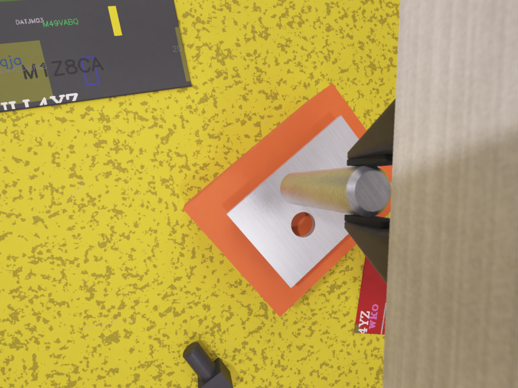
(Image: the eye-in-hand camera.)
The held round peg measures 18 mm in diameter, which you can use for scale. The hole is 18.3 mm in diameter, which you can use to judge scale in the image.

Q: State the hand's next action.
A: Swing the held round peg's rear end 3° closer to the camera, pivoting on its tip. Shift the held round peg 21.0 mm down in the image and 26.6 mm farther from the camera. Then push it straight in.
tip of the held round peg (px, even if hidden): (294, 188)
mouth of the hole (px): (303, 224)
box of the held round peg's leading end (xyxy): [282, 175, 305, 200]
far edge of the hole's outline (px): (314, 227)
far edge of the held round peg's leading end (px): (305, 191)
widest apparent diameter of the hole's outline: 26 px
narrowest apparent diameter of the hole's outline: 24 px
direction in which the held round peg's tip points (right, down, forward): [-0.26, -0.03, 0.96]
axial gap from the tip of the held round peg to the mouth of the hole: 41.3 mm
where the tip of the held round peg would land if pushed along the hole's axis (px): (274, 187)
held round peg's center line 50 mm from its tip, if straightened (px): (333, 190)
